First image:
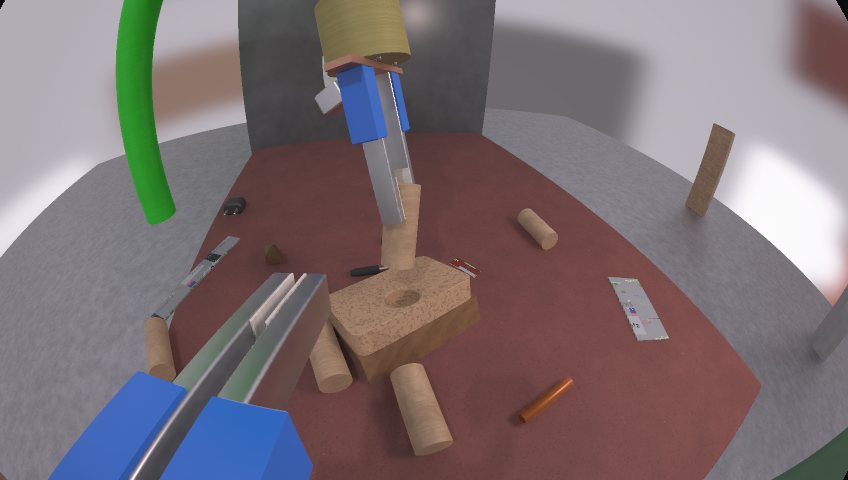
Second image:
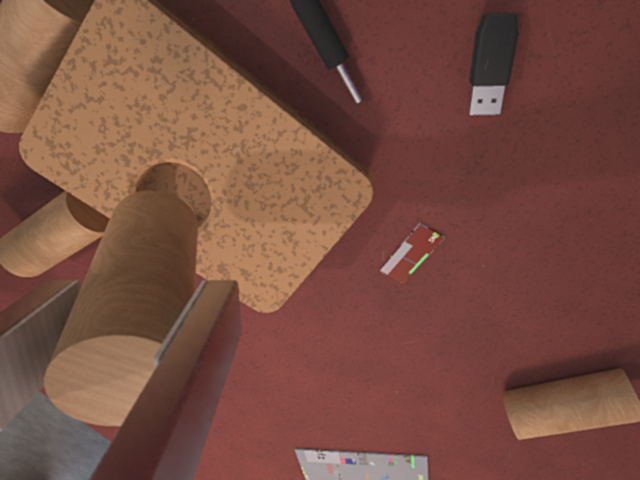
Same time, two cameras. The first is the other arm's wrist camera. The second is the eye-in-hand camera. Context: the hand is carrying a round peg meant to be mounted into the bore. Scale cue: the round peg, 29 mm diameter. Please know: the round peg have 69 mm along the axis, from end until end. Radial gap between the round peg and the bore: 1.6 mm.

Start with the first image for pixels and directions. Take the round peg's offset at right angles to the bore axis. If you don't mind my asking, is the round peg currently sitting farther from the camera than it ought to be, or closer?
farther
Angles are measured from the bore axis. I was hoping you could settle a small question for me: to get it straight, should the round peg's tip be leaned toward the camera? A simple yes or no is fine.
No
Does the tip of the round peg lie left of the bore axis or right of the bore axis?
Right
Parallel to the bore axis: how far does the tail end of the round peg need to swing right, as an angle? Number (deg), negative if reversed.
-13
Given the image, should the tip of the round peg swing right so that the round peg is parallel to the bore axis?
Yes
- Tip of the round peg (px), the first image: (397, 263)
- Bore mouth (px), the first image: (401, 296)
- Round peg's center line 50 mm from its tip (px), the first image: (401, 206)
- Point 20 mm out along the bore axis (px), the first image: (398, 277)
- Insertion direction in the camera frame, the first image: [0.13, 0.92, 0.38]
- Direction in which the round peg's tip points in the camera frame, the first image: [-0.08, 0.96, 0.27]
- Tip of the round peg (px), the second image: (155, 227)
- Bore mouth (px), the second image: (172, 200)
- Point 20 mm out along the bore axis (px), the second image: (157, 215)
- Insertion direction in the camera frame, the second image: [-0.05, -0.37, 0.93]
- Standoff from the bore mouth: 32 mm
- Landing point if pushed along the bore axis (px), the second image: (179, 201)
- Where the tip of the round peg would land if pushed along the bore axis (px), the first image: (403, 294)
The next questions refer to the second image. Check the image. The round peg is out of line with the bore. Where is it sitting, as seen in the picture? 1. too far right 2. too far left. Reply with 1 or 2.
1
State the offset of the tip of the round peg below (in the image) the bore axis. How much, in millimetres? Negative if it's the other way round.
1
